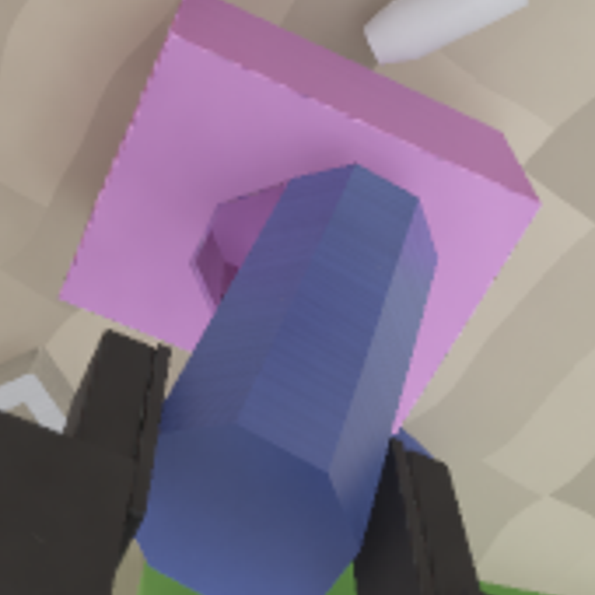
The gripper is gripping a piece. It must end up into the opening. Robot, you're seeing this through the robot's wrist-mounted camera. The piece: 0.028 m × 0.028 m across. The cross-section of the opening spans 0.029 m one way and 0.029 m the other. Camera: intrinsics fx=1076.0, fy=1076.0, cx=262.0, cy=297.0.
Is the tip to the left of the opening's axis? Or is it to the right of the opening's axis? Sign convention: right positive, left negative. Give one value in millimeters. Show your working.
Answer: Tip at x=349, y=244, opening at x=281, y=267
Gap along the axis ≈ 8.1 mm
Pushed straight in, it lands at x=346, y=224
Its miss has a component of 67.7 px right
Scale that way ≈ 5.61 px/mm
Offset = 67.7 / 5.61 = 12.1 mm
So: +12.1
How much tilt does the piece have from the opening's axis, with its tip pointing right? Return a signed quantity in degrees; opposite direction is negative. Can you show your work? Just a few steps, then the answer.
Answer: Tip at x=349, y=244
50 mm back along its center line: x=274, y=424
If it were straight, that would be at x=372, y=407
The difference has a component of 98.8 px left
At about 7.68 px/mm, that's 98.8 / 7.68 = 12.9 mm
Its back end leans asin(12.9 / 50) = 15° that way, so its tip points right
So: +15
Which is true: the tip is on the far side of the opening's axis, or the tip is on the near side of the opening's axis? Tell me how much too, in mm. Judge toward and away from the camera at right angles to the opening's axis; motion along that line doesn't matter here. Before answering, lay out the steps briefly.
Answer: Tip at x=349, y=244, opening at x=281, y=267
Gap along the axis ≈ 8.1 mm
Pushed straight in, it lands at x=346, y=224
Its miss has a component of 38.1 px to the near side
Scale that way ≈ 5.08 px/mm
Offset = 38.1 / 5.08 = 7.5 mm
So: near side, 7.5 mm
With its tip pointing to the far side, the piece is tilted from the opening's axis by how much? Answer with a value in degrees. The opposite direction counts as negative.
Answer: -3
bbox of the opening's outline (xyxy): [198, 190, 365, 339]
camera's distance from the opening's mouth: 19.4 cm
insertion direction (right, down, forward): [0.01, -0.47, 0.88]
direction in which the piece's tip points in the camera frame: [0.26, -0.52, 0.81]
